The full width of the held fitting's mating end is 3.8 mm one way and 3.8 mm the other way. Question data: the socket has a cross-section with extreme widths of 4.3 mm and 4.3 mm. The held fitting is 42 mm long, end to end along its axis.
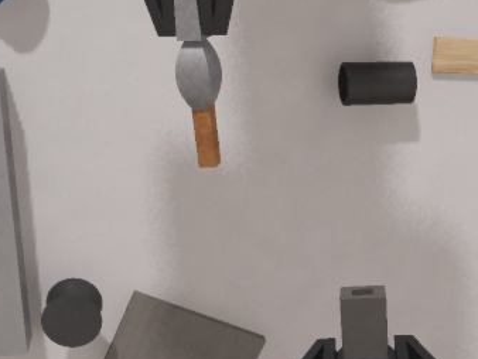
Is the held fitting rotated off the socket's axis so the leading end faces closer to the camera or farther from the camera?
Farther
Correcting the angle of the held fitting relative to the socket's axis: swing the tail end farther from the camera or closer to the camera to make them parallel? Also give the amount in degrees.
9° farther
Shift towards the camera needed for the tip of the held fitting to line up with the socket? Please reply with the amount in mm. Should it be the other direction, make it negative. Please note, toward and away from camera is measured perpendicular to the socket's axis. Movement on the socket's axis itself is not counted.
17.8
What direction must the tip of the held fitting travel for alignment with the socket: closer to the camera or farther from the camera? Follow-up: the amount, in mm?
17.8 mm closer
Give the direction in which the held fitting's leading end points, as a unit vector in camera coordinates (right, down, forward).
[0.03, 0.89, 0.45]
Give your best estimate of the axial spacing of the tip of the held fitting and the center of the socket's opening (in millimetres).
25.2
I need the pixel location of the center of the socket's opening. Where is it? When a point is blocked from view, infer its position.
(362, 292)
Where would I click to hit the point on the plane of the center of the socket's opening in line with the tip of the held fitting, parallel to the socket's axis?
(221, 279)
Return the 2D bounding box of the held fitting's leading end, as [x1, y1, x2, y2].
[198, 162, 221, 167]
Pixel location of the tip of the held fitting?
(210, 164)
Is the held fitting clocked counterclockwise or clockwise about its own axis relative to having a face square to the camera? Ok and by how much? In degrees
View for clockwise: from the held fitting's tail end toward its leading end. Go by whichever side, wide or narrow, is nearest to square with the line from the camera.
Can't tell exactly from this view: probably between 29° clockwise and 8° counterclockwise. A closer look or another angle would help.
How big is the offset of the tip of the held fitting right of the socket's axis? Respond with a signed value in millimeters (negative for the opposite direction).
-29.4
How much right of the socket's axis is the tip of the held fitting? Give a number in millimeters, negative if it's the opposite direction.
-29.4
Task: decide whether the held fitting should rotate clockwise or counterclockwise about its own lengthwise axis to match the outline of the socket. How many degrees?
Hard to tell from this view: somewhere between 14° clockwise and 23° counterclockwise. I'd look again from closer, or from another side.
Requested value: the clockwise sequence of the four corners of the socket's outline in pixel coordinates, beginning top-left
(352, 289), (373, 288), (373, 294), (352, 295)
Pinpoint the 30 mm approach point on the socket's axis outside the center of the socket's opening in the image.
(355, 141)
